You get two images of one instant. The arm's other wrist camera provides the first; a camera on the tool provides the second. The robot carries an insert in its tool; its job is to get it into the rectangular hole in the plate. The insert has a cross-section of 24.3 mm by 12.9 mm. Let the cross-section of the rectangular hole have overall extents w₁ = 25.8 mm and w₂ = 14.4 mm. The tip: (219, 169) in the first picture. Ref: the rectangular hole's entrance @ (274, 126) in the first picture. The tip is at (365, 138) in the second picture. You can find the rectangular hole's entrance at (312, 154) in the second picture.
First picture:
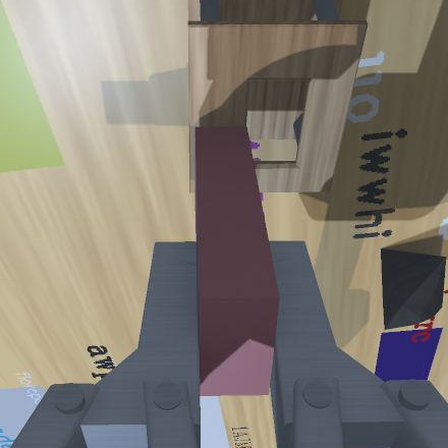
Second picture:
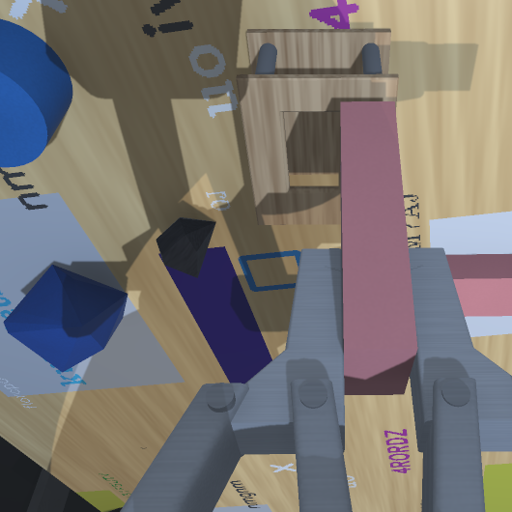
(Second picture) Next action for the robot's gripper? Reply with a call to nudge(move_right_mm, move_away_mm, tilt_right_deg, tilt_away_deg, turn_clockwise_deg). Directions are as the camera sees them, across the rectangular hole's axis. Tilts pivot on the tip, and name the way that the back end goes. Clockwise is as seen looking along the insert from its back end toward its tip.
nudge(-14.1, 9.2, 0, -10, 0)
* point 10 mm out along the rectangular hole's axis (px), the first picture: (279, 150)
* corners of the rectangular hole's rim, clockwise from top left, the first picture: (250, 81), (310, 81), (296, 165), (243, 166)
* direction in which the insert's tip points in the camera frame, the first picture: [-0.01, -0.60, 0.80]
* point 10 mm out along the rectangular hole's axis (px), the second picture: (311, 178)
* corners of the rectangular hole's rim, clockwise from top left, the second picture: (283, 114), (338, 114), (338, 190), (289, 191)
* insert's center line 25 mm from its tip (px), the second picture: (369, 217)
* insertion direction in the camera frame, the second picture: [-0.01, -0.73, 0.69]
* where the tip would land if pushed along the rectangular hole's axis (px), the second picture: (364, 125)
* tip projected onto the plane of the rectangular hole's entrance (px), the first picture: (219, 155)
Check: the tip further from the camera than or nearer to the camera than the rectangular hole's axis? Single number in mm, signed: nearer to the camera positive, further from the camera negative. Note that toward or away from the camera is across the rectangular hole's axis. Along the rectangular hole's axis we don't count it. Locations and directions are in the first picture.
-7.0
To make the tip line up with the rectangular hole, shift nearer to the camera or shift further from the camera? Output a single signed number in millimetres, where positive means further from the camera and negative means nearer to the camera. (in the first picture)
-7.0
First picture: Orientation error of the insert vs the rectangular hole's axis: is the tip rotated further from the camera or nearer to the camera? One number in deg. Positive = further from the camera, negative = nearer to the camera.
+9.9
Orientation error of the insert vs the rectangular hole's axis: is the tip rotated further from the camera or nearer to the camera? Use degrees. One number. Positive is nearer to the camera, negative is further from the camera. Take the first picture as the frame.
-9.9
